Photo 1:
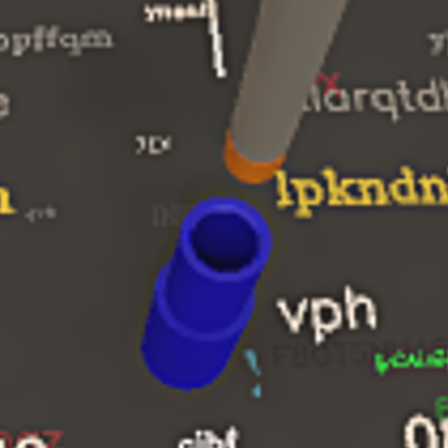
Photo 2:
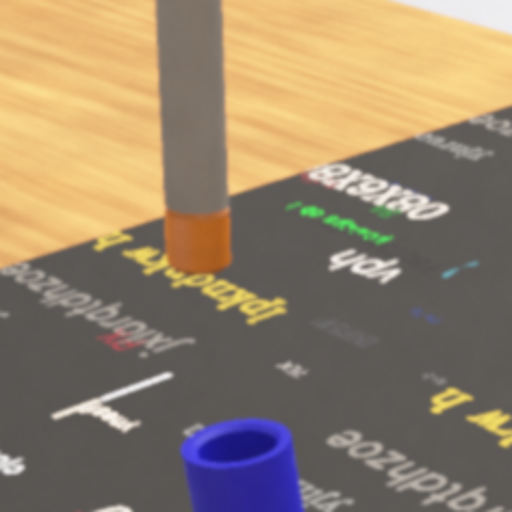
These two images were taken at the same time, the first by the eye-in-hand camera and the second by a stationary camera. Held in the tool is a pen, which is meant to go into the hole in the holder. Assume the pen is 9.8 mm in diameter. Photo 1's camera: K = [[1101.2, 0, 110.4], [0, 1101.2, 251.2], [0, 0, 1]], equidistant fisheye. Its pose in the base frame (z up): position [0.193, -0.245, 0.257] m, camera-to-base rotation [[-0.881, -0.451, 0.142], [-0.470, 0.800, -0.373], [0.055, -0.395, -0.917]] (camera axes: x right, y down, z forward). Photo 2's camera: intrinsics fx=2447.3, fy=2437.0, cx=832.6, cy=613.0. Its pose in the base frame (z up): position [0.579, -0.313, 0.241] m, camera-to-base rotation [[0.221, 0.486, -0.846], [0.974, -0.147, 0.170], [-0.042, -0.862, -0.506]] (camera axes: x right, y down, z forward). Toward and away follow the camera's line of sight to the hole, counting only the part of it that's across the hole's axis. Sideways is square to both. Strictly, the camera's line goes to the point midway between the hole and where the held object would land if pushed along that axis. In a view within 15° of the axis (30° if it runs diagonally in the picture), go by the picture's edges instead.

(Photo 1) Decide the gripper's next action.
Tilt the pen's rear end 7.6 degrees farther from the camera, pivoting on its leading end. Then slide it straight in.
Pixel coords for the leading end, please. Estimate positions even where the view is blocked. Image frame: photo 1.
[252, 157]
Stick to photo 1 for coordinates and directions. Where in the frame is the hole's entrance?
[225, 238]
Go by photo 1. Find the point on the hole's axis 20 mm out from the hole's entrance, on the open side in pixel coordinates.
[242, 192]
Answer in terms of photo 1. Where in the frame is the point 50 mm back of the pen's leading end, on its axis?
[300, 13]
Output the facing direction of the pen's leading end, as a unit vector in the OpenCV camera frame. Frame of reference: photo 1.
[0.00, 0.28, 0.96]
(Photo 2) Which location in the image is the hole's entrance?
[236, 443]
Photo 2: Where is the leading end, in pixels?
[198, 266]
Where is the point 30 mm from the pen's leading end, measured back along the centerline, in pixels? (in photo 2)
[191, 80]
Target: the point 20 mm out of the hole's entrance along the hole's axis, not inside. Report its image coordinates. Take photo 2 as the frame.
[215, 331]
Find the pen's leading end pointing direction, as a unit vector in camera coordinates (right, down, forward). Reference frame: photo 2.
[-0.09, 0.88, 0.47]
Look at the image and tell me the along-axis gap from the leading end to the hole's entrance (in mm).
31 mm
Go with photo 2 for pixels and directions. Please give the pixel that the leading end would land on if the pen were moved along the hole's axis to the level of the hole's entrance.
[232, 445]
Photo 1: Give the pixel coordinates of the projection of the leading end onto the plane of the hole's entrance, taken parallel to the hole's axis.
[224, 234]
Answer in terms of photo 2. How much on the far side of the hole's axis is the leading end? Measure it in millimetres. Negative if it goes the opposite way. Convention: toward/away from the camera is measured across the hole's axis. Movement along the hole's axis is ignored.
-1
